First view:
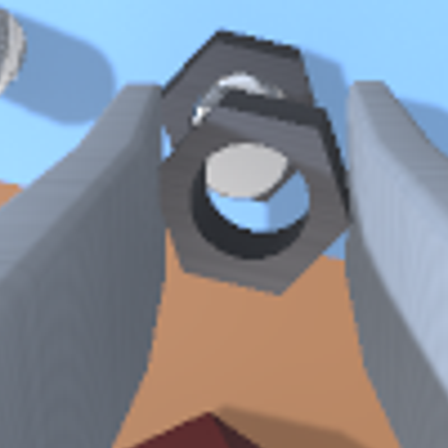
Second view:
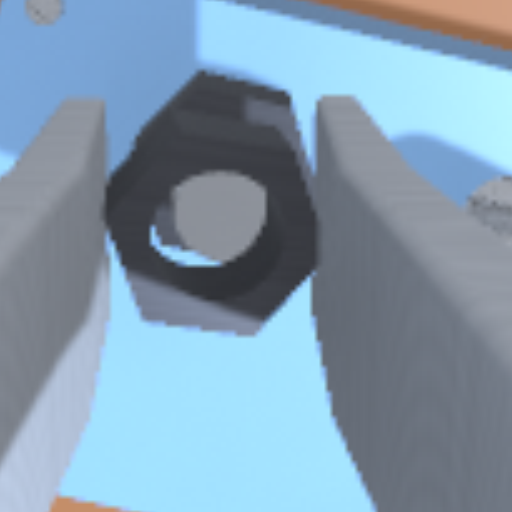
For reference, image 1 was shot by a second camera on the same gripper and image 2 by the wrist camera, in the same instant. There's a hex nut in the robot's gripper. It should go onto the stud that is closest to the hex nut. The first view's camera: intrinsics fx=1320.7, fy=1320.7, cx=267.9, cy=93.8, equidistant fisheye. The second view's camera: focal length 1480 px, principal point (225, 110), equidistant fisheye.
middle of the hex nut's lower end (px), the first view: (261, 177)
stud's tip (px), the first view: (240, 153)
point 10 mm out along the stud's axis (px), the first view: (239, 177)
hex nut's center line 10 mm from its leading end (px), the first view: (249, 202)
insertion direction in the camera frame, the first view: [-0.01, -0.22, 0.98]
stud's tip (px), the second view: (227, 212)
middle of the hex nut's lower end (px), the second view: (203, 206)
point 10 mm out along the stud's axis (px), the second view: (228, 240)
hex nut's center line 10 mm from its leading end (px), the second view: (217, 236)
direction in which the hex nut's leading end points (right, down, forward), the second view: [-0.15, -0.22, 0.96]
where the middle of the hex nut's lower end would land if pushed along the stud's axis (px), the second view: (204, 196)
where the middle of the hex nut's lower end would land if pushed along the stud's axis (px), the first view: (261, 167)

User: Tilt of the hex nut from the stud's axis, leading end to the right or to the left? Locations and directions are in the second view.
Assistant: left

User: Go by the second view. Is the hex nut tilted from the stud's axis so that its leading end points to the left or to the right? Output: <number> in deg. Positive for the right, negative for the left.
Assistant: -8

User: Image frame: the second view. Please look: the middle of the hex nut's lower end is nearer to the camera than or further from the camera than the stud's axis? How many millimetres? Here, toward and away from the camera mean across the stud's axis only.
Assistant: 1.8 mm nearer

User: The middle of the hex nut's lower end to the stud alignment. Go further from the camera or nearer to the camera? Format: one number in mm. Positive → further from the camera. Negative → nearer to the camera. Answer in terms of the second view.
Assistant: 1.8

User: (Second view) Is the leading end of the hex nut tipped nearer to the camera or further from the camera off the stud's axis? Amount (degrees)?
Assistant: 1° nearer

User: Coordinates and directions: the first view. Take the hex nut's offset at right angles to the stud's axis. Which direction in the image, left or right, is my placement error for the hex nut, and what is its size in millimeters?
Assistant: Right, 2.4 mm
